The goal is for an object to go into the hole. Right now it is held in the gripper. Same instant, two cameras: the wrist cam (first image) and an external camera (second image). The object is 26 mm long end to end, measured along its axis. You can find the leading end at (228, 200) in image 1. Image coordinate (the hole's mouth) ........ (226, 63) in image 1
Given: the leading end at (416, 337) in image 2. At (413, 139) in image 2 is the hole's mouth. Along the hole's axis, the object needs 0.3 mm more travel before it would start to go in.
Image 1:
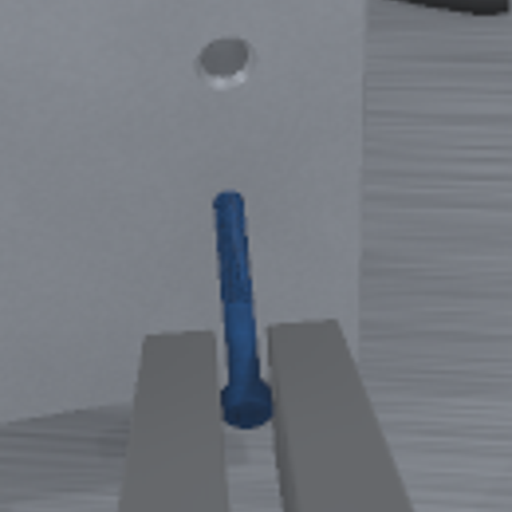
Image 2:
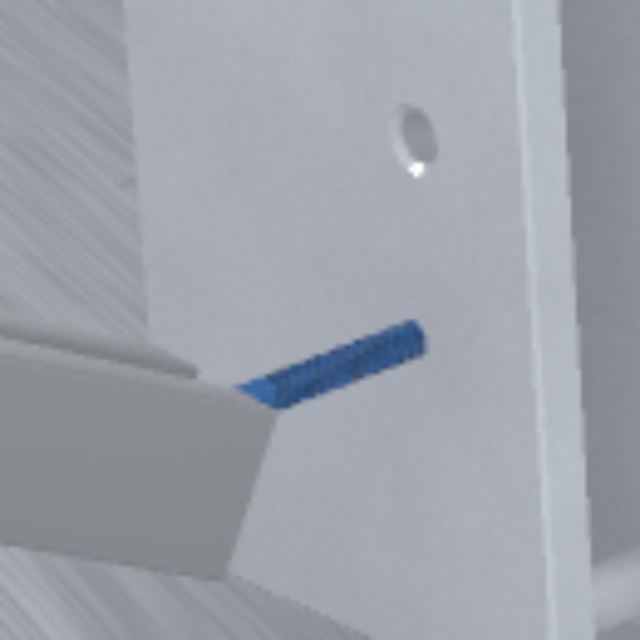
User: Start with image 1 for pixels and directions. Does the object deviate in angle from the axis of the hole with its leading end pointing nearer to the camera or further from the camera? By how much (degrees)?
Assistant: nearer, 2 deg
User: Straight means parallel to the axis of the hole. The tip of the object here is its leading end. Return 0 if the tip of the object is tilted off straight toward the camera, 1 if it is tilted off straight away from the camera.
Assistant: 0
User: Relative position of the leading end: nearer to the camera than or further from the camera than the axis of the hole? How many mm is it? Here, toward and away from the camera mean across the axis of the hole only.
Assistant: further, 15.9 mm
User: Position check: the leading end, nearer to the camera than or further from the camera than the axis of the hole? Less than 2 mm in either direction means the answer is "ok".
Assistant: further
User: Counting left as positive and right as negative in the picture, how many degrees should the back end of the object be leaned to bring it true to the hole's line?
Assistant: -7°
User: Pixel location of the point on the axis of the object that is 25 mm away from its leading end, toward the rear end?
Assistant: (247, 410)
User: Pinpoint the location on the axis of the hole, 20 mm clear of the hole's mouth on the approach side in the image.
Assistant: (270, 218)
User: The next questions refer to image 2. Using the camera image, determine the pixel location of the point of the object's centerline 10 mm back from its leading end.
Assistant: (308, 379)
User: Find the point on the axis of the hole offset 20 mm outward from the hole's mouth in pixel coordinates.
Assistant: (207, 211)
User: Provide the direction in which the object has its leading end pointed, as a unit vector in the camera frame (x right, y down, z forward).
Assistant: [0.81, -0.23, 0.54]
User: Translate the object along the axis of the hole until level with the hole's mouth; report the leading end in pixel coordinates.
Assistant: (419, 336)
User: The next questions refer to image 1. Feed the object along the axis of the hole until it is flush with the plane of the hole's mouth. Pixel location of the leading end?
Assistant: (227, 197)
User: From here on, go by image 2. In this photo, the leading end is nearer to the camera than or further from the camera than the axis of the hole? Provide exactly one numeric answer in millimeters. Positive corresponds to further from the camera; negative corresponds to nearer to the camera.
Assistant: 7.7
